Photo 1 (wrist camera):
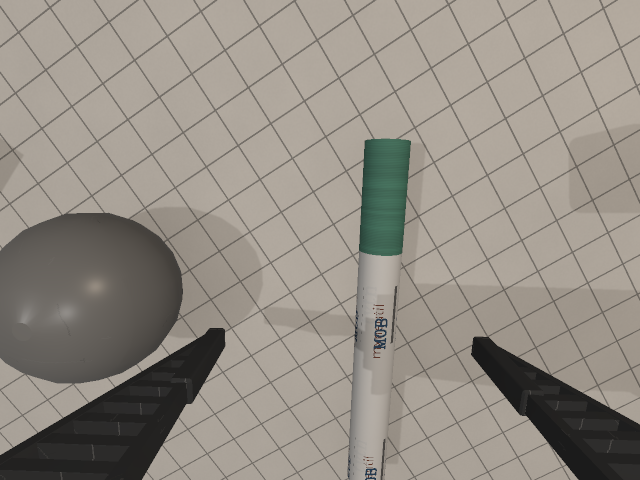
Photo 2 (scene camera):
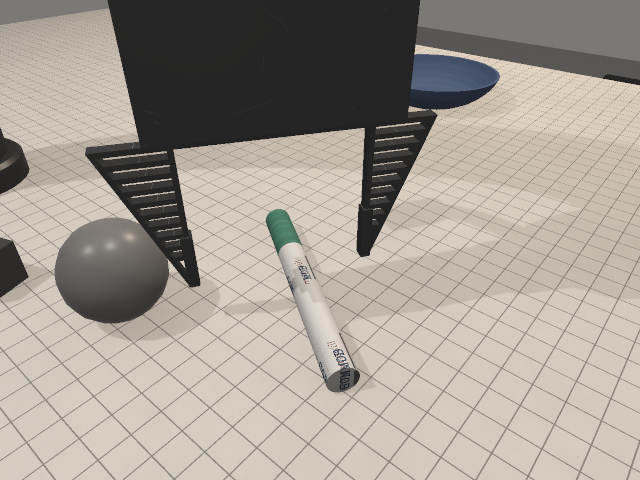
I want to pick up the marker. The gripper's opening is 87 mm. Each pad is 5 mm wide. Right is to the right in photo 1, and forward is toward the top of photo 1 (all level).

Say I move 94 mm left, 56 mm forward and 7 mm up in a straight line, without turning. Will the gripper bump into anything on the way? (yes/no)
yes
